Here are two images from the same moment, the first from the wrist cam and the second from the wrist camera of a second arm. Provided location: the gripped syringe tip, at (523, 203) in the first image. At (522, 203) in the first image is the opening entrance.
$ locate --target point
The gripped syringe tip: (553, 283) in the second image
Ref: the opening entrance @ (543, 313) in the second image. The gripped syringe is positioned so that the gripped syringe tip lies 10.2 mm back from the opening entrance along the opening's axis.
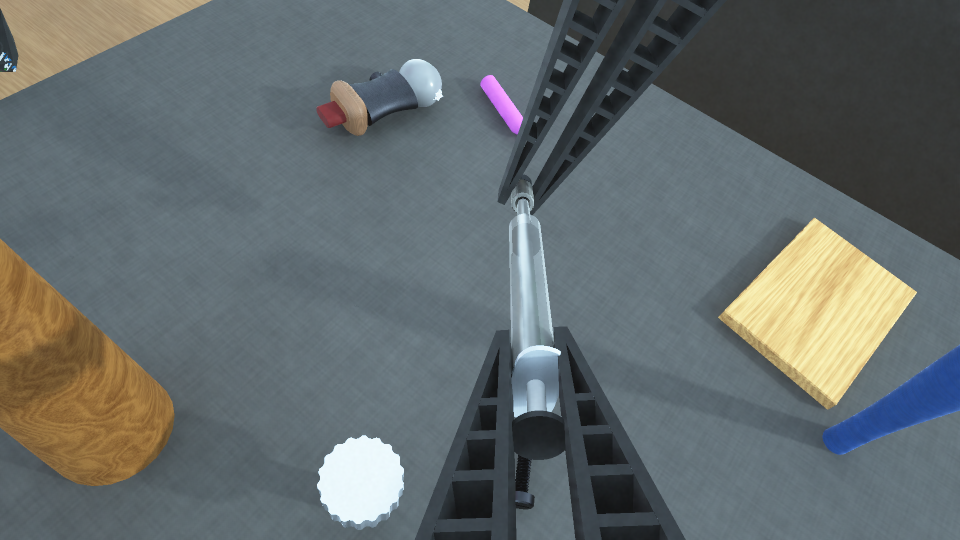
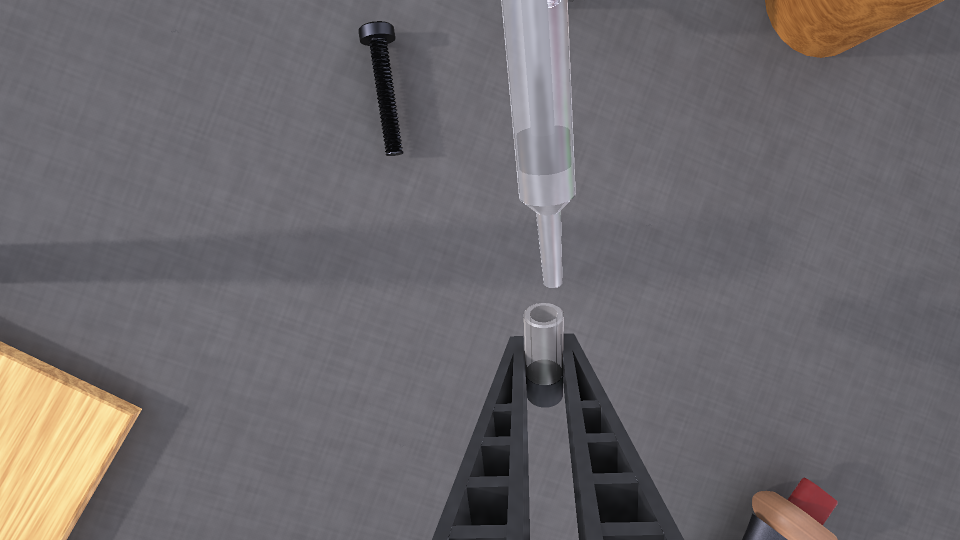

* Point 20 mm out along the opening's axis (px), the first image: (524, 223)
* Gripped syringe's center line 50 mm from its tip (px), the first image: (528, 279)
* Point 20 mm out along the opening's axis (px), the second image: (542, 232)
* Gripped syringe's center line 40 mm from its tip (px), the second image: (539, 75)
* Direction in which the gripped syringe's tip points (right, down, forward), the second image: [0.12, 0.87, 0.48]
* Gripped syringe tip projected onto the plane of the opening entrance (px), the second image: (553, 323)
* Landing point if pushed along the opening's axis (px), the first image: (522, 194)
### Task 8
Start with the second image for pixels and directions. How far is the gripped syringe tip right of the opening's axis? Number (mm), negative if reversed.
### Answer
2.0
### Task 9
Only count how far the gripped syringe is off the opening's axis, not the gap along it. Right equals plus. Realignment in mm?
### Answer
-2.0 mm
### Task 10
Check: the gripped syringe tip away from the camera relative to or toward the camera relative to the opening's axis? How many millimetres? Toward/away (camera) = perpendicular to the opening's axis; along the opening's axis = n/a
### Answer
Toward, 3.2 mm
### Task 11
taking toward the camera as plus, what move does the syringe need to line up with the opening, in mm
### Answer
-3.2 mm
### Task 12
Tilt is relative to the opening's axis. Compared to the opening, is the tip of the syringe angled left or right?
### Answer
Right.
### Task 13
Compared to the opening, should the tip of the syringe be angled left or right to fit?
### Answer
Left.
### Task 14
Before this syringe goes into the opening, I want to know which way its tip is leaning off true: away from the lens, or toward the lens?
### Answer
Toward the lens
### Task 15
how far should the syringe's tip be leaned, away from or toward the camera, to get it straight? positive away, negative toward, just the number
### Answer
+5°
